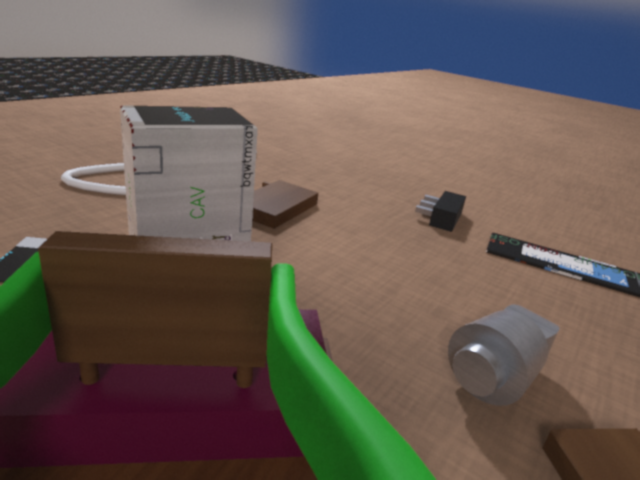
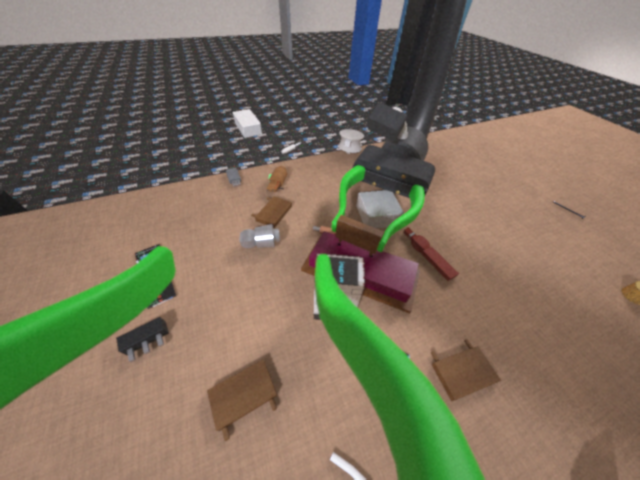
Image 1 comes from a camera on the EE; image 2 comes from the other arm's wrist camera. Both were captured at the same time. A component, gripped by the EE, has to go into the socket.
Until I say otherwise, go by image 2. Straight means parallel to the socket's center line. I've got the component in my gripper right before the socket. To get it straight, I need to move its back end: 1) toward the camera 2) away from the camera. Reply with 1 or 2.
2
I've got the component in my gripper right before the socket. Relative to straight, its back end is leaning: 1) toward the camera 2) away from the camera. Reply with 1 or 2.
1
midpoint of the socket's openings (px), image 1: (167, 375)
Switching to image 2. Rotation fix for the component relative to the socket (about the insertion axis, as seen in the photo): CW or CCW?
CCW
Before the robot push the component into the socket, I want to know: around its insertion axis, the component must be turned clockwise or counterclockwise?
Counterclockwise
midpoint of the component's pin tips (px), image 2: (355, 247)
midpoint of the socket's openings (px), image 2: (354, 250)
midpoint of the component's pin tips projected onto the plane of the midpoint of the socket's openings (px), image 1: (169, 384)
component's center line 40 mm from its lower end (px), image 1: (162, 245)
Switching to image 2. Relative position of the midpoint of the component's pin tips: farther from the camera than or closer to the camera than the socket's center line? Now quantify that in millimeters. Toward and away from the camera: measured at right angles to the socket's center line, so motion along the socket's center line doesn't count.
farther, 3.1 mm
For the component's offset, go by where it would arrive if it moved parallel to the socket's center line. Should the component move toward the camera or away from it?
toward
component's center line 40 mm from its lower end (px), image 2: (360, 225)
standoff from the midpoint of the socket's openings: 0.7 mm
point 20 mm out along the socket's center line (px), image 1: (165, 315)
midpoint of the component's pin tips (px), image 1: (169, 382)
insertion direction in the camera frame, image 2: [-0.04, 0.64, 0.77]
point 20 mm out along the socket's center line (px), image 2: (357, 239)
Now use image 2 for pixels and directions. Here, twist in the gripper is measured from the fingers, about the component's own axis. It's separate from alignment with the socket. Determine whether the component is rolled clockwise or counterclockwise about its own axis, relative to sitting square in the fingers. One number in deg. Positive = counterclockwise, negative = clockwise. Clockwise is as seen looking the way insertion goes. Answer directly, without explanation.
0
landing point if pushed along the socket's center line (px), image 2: (355, 248)
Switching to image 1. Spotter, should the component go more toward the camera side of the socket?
No
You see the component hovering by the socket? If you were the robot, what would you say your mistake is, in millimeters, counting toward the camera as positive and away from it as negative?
+3.2 mm
